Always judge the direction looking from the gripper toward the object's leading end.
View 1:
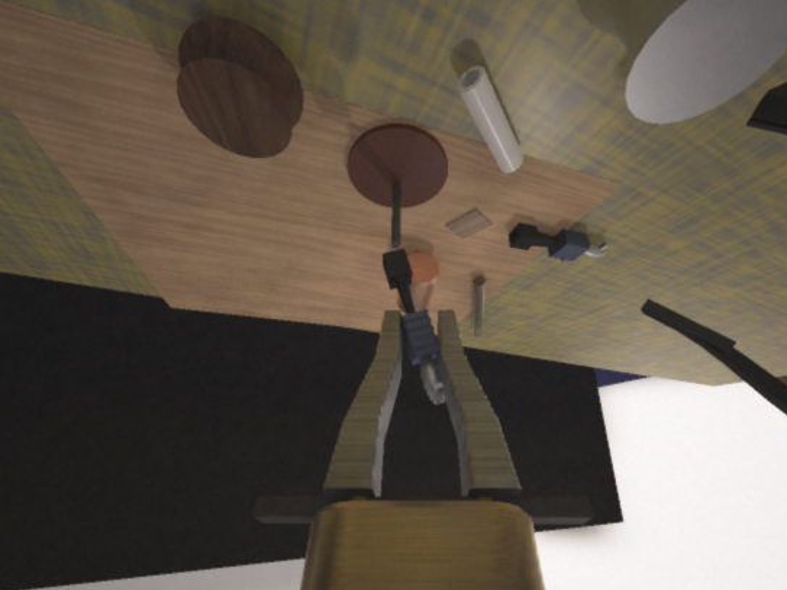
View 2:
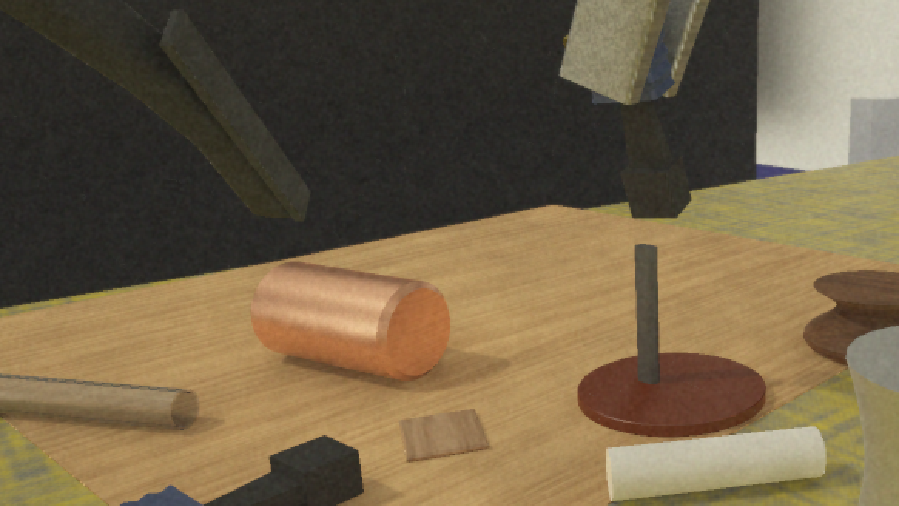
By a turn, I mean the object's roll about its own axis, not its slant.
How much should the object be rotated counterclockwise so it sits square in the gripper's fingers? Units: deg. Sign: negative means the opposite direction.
5.2
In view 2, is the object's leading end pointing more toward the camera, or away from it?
away
